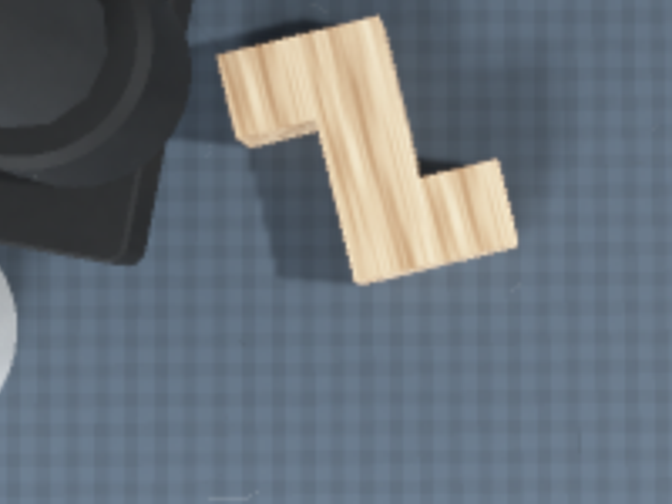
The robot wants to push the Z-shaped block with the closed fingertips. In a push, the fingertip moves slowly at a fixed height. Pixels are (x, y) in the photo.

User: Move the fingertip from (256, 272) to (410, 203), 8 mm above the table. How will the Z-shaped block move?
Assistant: It slides, and turns counterclockwise by about 35° (seen from above).
